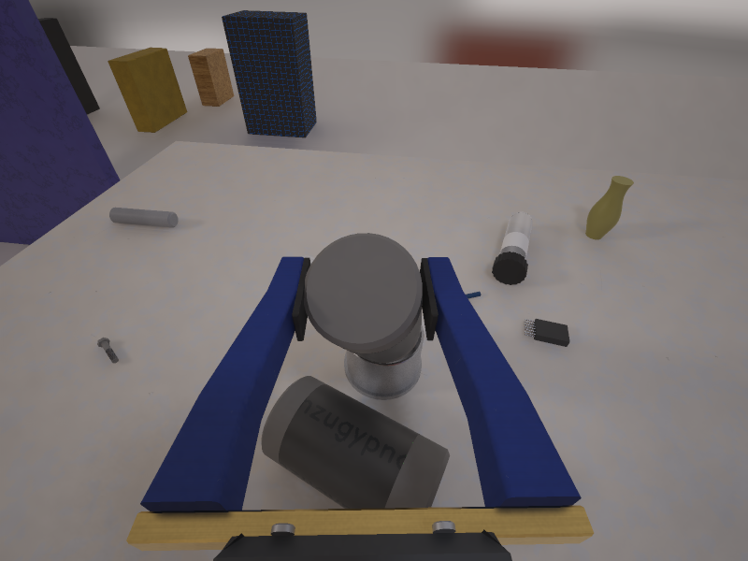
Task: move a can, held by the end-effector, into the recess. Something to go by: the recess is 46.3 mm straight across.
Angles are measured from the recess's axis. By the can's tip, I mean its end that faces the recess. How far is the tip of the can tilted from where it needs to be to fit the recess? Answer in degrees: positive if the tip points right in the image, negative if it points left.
+6°

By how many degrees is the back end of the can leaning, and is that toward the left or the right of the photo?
6°, toward the left.

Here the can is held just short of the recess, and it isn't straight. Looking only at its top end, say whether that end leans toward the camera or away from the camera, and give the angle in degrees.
Toward the camera, 31°

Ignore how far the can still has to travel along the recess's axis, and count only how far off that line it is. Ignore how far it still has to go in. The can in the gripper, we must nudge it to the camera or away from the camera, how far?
Away from the camera, 3.3 mm.

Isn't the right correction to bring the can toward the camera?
No

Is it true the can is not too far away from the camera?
Yes
